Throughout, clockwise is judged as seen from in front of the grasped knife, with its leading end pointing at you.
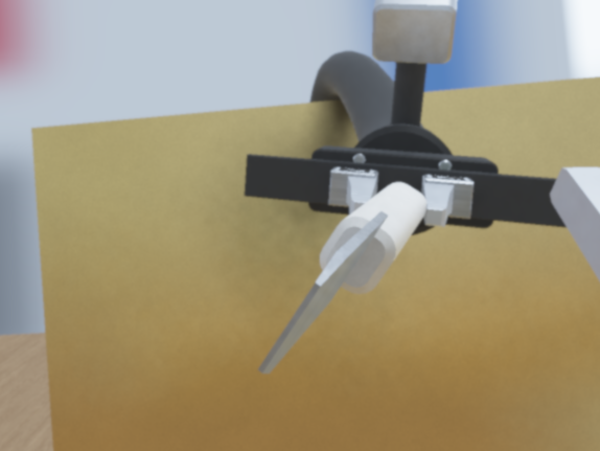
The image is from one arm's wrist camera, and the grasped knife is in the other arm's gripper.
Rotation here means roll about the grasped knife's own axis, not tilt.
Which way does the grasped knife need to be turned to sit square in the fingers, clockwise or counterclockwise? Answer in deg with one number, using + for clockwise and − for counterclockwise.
-28
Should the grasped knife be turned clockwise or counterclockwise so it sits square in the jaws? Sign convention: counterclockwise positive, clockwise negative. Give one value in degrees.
+28
